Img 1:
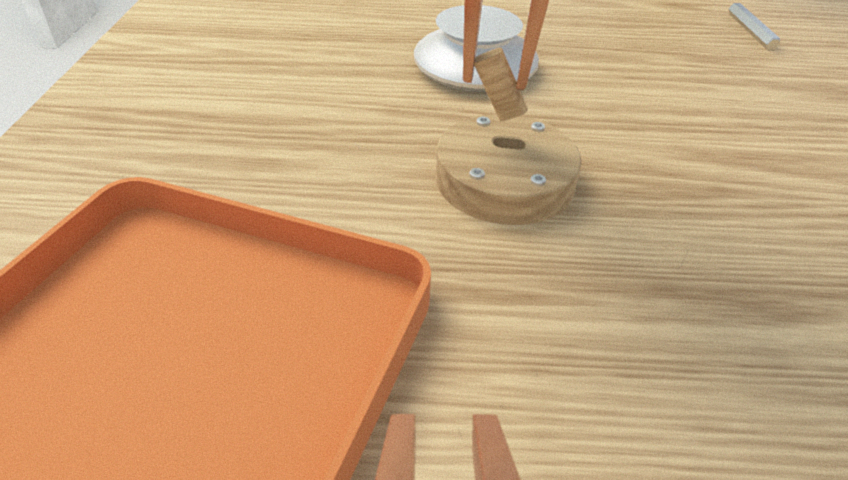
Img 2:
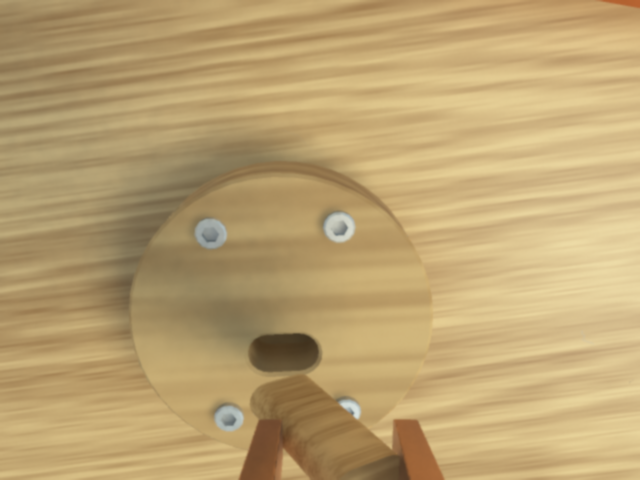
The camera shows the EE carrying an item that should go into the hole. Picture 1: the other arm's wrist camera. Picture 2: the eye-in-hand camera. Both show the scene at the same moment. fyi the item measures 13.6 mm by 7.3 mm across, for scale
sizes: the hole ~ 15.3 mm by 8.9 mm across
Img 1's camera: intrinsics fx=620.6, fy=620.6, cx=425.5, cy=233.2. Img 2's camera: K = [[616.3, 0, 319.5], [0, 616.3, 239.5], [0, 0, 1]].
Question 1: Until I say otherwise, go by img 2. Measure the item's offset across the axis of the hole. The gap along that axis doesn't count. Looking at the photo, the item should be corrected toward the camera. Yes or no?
Yes

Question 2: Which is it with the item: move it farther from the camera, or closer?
Move it closer to the camera, 2.0 mm.

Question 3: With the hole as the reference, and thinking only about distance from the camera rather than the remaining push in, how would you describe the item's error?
Further from the camera than the target

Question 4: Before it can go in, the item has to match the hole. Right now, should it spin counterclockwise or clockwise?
counterclockwise

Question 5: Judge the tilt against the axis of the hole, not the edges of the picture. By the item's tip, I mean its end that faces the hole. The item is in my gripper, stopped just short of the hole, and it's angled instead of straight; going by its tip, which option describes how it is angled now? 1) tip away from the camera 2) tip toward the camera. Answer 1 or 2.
1

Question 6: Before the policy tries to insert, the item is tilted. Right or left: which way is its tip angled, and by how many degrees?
Left, 29 degrees

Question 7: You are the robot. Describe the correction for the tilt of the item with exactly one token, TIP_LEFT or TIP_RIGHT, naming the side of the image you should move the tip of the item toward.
TIP_RIGHT

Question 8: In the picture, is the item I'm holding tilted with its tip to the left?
Yes
